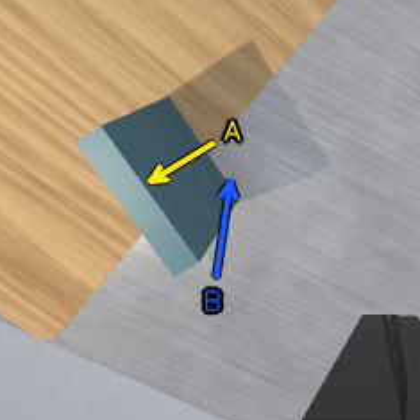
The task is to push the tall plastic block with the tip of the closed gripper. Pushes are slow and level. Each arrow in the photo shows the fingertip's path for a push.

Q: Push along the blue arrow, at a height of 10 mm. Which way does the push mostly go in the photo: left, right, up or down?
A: up

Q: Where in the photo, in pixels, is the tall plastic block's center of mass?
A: (171, 175)

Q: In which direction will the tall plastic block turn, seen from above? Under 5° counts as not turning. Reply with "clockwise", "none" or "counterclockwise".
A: counterclockwise
